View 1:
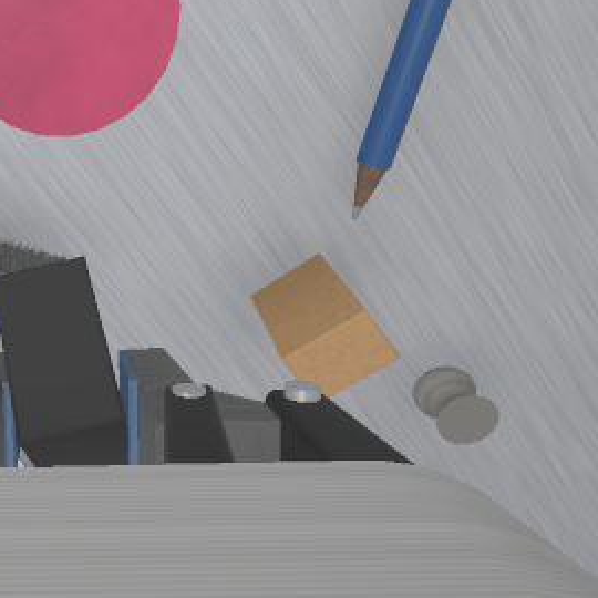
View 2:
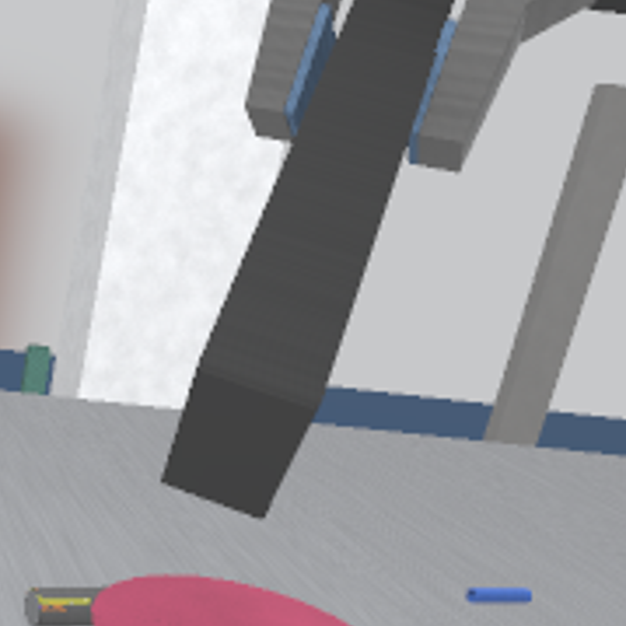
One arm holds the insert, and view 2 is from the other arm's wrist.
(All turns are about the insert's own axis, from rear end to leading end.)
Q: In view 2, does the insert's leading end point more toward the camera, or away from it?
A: toward
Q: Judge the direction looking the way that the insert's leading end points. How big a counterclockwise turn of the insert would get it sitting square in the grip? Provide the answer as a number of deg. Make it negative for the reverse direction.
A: -10
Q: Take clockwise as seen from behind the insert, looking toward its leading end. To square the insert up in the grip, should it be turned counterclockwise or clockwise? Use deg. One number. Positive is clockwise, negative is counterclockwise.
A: 10
